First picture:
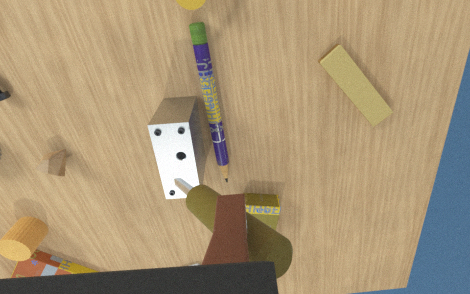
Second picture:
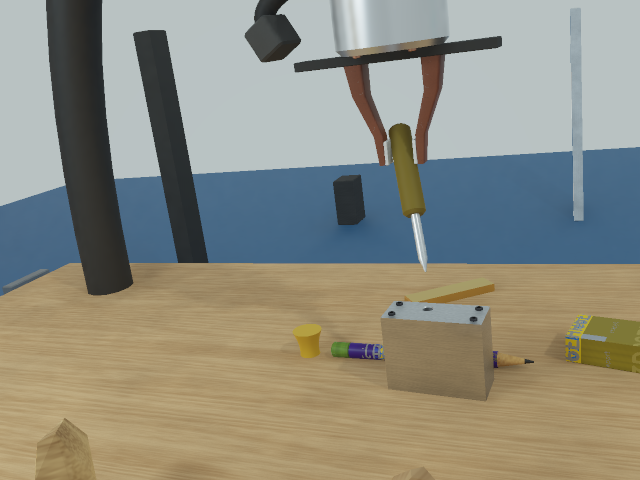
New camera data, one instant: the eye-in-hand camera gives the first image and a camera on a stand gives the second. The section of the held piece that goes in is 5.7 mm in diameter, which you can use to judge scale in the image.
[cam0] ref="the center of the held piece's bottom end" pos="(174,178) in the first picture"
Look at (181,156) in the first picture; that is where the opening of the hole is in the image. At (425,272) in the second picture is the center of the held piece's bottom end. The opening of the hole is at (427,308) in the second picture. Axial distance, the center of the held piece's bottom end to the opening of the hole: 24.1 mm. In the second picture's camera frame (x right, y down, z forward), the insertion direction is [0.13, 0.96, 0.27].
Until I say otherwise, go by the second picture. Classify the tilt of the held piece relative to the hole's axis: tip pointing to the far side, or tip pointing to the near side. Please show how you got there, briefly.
If it were straight, the held piece would be seen about 70° from end-on
It's seen about 104° from end-on
Its back end leans 104 - 70 = 34° to the far side, so its tip points to the near side
So: near side

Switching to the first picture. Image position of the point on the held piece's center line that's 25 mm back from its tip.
(189,190)

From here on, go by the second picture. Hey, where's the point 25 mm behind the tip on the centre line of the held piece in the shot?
(418,233)

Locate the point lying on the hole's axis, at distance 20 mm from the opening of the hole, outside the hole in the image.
(424,278)

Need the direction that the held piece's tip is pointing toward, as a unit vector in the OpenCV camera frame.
[0.12, 0.94, -0.33]

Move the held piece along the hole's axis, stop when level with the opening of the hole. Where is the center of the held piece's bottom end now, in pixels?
(428,309)

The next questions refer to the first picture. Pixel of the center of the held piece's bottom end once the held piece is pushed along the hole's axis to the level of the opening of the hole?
(180,157)

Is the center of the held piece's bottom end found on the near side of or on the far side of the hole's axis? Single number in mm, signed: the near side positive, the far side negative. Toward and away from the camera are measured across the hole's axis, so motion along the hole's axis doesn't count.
-1.0

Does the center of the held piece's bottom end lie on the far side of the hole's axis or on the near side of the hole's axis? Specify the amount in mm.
1.0 mm to the far side
